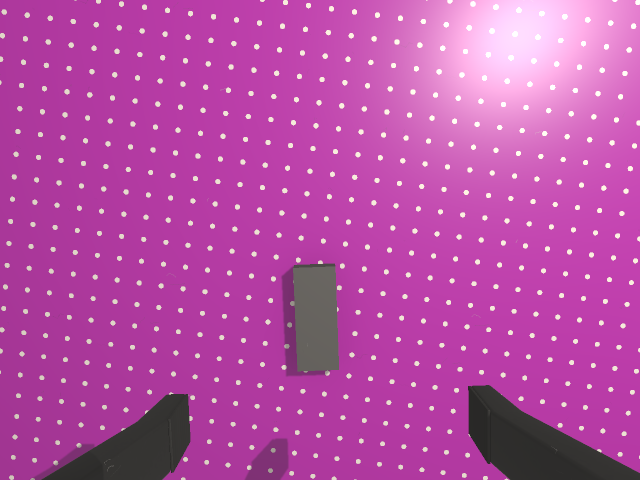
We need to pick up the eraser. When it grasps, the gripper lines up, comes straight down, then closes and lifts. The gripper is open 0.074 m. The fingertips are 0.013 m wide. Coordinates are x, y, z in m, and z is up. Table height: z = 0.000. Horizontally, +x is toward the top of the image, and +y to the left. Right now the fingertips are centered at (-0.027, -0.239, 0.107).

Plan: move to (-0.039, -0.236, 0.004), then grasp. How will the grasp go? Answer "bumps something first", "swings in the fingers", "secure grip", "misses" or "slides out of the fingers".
secure grip
